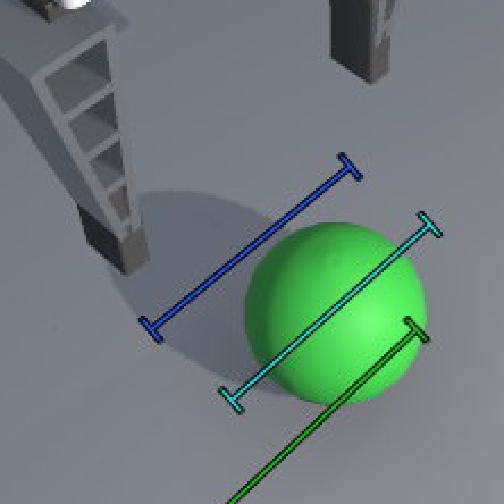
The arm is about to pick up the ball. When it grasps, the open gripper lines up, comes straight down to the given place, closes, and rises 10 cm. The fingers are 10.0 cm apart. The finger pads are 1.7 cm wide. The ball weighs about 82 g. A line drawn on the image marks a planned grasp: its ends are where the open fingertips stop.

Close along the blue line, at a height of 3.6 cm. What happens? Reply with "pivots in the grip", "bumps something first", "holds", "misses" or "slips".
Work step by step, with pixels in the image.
Open fingertips: (150, 329) and (350, 166)
Way in: clear.
The fingers overlap it by 0.4 cm from their tips.
They meet a corner or a slope.
That's too steep for friction to hold.
Answer: slips
